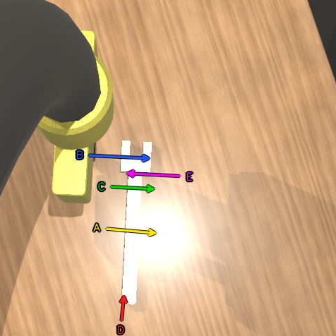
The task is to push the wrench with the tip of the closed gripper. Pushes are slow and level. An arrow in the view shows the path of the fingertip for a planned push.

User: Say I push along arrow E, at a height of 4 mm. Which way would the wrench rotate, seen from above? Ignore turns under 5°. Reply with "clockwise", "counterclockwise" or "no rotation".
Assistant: counterclockwise
